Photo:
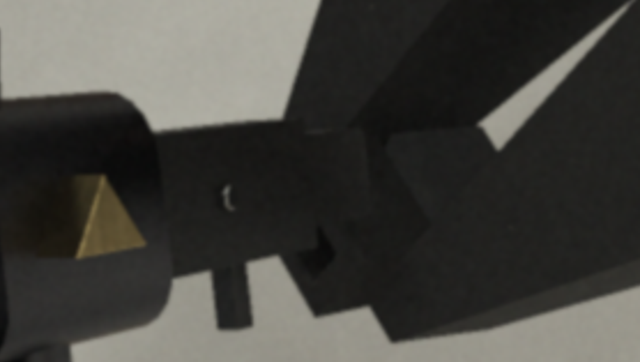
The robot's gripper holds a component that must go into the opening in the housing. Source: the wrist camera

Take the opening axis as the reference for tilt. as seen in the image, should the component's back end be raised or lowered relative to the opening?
it should be raised.
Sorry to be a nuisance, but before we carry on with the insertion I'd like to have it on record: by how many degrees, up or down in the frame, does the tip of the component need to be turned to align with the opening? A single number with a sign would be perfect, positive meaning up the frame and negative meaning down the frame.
-2°
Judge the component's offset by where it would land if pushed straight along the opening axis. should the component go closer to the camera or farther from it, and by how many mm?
farther from the camera, 7.6 mm
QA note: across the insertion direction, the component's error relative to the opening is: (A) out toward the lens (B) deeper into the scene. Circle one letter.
A
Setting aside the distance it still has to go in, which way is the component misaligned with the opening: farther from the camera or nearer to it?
Nearer
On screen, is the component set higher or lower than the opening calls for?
higher
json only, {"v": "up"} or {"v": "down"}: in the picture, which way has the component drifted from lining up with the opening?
{"v": "up"}
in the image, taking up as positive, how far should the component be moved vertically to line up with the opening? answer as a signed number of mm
-4.2 mm
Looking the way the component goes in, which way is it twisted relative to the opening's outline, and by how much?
Clockwise, 36°
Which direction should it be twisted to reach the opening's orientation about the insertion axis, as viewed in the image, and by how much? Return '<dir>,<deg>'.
counterclockwise,36
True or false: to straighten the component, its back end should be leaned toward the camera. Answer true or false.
false
